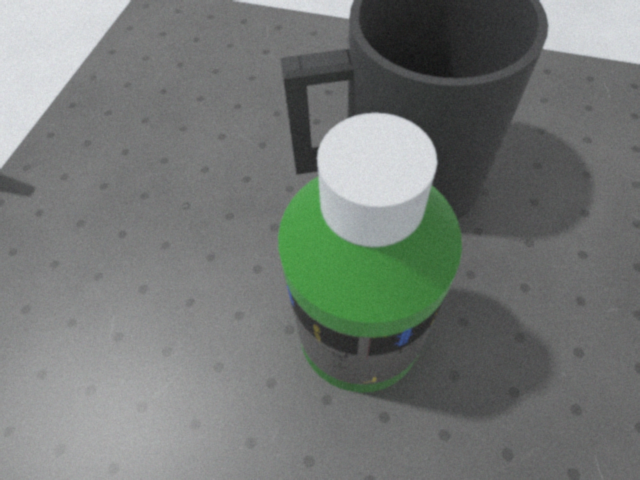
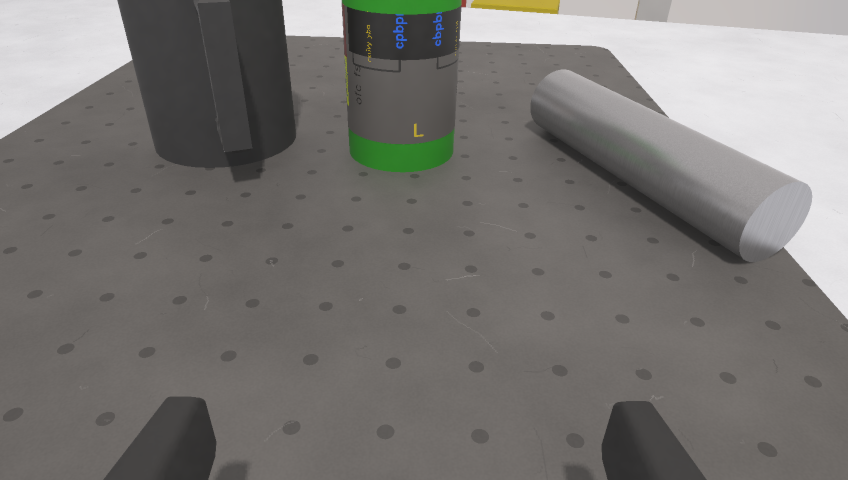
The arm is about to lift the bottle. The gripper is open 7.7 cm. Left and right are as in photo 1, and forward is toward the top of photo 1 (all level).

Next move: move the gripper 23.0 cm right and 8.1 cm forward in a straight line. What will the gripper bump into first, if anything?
The mug
